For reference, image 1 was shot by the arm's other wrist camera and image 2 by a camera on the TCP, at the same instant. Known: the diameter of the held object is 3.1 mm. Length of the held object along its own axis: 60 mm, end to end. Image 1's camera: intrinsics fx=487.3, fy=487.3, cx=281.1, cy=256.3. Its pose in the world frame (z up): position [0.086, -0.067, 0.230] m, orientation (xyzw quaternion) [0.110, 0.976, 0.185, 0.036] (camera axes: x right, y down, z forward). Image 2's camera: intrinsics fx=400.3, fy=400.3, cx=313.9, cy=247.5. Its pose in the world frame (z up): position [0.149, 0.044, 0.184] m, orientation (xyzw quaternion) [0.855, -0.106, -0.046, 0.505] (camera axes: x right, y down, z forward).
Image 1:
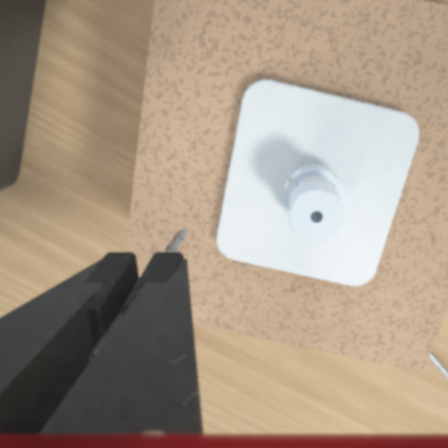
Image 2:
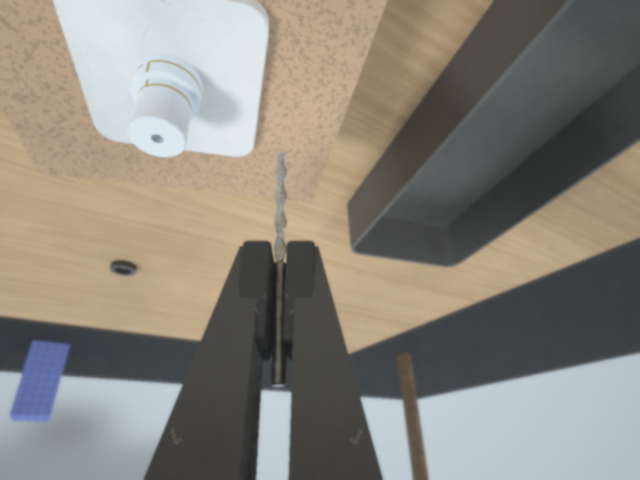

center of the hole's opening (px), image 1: (316, 217)
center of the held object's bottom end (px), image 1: (183, 232)
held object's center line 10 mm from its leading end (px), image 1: (175, 245)
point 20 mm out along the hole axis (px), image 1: (319, 241)
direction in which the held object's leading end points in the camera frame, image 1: [0.03, -0.37, 0.93]
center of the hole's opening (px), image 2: (157, 138)
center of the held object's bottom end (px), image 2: (281, 154)
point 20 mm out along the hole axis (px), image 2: (144, 196)
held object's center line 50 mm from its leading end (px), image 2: (279, 337)
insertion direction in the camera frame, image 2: [-0.03, -0.87, 0.49]
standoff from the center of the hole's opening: 8 mm
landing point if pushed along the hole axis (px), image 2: (281, 131)
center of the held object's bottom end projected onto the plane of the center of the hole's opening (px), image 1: (190, 222)
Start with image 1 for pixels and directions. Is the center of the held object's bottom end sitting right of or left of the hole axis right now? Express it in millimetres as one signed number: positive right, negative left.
-33
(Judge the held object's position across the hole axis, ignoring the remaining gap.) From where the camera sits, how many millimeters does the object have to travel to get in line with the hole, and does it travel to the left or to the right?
33 mm, to the right
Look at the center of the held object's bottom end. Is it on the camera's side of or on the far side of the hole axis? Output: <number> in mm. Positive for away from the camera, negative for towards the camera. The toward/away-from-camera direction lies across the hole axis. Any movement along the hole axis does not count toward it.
12
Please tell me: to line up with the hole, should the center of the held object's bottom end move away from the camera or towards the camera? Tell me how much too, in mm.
towards, 12 mm
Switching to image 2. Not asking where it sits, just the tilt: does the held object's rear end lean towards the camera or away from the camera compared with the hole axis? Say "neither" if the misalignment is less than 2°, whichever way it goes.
neither
